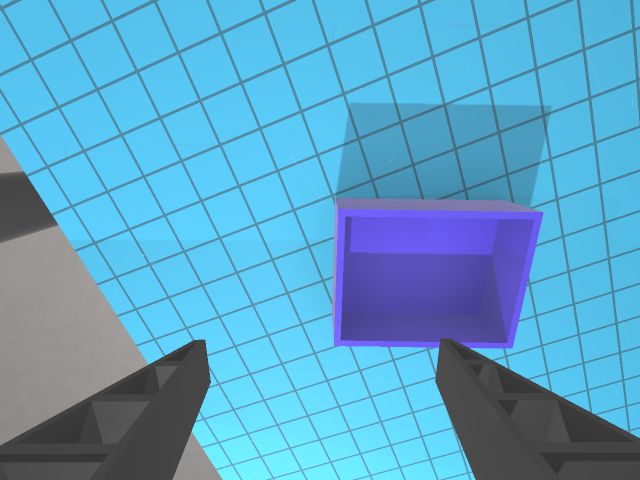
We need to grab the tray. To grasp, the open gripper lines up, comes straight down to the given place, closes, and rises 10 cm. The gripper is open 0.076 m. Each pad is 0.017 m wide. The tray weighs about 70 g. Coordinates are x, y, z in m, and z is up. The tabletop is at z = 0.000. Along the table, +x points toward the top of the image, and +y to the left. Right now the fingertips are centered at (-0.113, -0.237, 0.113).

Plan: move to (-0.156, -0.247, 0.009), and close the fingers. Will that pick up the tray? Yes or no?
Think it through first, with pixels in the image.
Open fingertips: (281, 313) and (391, 312)
Their height above the table: 0.009 m
Way in: a finger hits the tray at (400, 346).
Answer: No

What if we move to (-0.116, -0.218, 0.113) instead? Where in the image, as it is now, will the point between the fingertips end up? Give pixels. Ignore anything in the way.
(266, 367)

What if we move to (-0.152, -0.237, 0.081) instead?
(322, 385)
